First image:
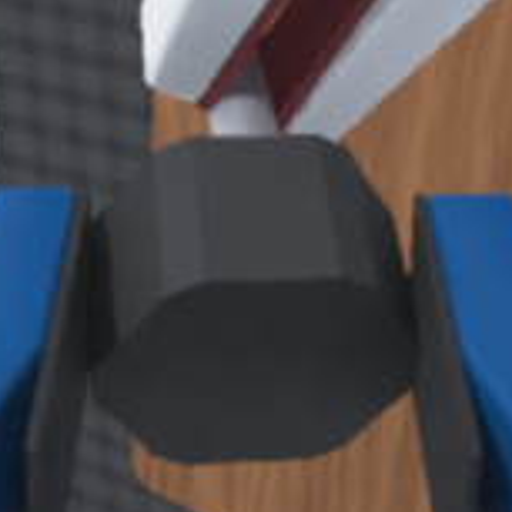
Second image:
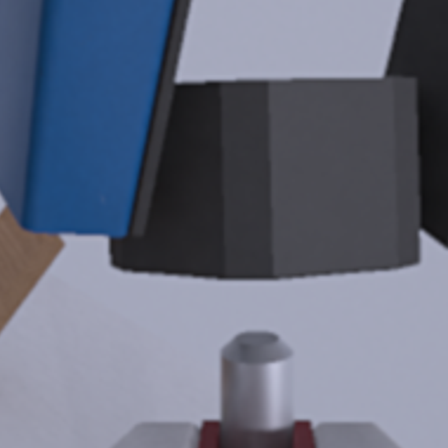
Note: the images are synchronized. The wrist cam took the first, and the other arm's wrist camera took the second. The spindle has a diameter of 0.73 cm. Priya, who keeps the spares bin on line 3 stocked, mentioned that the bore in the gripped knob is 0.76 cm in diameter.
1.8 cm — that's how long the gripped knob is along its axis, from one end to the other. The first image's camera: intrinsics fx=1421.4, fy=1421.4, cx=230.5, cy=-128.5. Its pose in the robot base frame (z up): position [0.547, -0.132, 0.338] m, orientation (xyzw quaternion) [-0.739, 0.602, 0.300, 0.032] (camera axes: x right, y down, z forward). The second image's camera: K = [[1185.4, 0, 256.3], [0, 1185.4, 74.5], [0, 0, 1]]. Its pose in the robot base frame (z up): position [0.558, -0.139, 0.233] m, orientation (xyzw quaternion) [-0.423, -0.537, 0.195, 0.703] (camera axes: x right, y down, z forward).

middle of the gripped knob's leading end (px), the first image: (241, 229)
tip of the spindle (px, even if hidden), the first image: (252, 168)
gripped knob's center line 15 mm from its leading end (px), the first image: (256, 353)
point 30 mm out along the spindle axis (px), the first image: (300, 389)
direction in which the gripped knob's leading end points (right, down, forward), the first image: [-0.10, -0.60, 0.79]
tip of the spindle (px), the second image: (256, 337)
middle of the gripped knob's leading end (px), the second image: (269, 258)
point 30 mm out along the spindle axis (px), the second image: (256, 34)
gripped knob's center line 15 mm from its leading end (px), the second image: (266, 108)
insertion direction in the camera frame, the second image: [0.00, 1.00, 0.10]
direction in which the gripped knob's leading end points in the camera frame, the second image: [0.02, 1.00, -0.03]
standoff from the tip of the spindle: 7.4 mm
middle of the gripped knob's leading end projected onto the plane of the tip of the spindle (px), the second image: (269, 329)
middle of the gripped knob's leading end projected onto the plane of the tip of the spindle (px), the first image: (232, 182)

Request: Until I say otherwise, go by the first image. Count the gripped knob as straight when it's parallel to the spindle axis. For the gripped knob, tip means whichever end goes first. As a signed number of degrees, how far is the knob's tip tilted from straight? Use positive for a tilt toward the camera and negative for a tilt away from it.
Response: +7°

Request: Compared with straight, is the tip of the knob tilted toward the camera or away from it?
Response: The tip is tilted 7° toward the camera.

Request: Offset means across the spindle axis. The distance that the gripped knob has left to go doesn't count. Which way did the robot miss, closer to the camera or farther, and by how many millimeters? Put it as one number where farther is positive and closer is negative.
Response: +1.3 mm

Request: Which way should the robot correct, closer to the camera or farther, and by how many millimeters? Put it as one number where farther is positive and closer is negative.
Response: -1.3 mm

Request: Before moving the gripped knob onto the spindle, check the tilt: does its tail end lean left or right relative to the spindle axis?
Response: left

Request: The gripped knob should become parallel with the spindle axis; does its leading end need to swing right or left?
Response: left

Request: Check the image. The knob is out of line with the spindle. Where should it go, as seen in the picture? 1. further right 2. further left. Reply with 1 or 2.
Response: 1

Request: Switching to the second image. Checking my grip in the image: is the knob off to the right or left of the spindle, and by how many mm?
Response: Right, 1.3 mm

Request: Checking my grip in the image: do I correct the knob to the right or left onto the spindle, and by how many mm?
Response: Left, 1.3 mm

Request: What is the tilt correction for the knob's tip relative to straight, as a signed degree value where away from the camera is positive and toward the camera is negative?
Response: +7°

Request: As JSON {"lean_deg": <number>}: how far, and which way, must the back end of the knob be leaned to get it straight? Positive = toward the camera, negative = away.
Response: {"lean_deg": 7}
